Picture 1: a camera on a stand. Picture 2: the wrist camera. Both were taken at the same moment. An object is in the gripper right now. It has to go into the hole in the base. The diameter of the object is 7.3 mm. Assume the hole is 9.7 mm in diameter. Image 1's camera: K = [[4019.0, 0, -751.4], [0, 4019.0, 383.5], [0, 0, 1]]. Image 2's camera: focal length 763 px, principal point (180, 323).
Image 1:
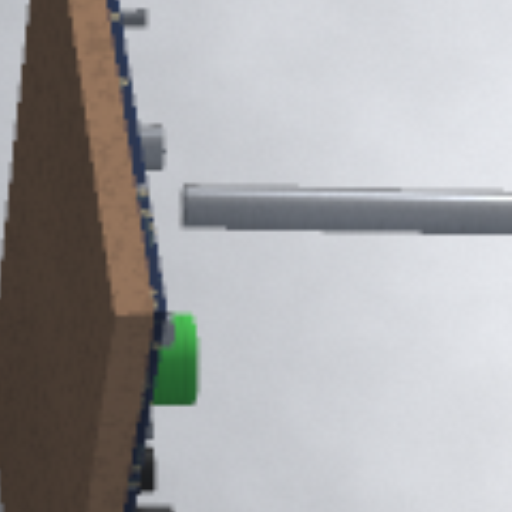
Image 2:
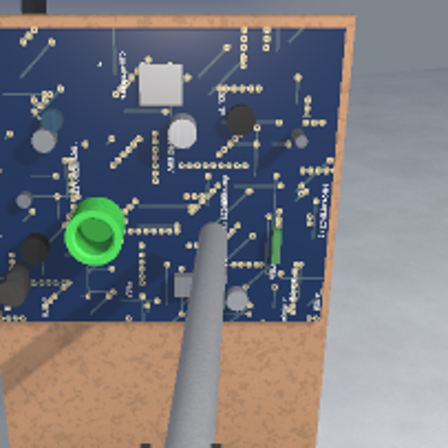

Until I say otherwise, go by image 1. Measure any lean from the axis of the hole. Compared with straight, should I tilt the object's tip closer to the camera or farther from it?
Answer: Closer to the camera.

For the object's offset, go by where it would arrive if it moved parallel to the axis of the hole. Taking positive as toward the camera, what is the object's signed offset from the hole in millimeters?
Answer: -18.2 mm

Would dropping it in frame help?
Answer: Yes

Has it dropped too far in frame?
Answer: No

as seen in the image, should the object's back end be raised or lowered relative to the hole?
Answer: it should be raised.
